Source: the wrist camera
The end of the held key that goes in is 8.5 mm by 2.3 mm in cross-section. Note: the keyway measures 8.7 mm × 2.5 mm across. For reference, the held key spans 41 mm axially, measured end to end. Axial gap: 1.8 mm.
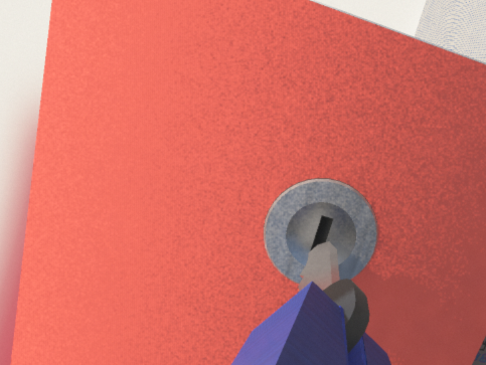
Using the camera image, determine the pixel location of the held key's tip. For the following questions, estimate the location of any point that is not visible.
(317, 252)
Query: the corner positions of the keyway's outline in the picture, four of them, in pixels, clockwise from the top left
(321, 215), (333, 218), (320, 257), (309, 254)
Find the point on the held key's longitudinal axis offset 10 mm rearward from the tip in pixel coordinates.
(317, 273)
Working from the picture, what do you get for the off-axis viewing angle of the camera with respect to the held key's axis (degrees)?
24
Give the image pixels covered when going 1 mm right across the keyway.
4.9
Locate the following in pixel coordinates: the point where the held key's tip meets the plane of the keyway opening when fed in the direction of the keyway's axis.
(316, 249)
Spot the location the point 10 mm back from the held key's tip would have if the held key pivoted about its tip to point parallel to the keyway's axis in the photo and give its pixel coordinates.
(318, 271)
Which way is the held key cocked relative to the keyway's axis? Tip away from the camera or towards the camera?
Towards
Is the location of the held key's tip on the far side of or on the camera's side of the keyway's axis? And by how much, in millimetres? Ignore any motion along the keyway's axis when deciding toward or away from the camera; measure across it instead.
3 mm to the far side
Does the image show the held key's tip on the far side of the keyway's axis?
Yes
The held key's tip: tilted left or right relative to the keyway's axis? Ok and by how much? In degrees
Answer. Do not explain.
1° right
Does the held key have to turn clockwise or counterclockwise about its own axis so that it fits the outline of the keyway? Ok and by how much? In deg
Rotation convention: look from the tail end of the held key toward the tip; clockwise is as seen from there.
30° counterclockwise
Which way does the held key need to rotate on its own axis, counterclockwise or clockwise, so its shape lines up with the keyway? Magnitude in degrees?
30° counterclockwise
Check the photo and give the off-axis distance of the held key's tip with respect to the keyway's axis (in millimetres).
3
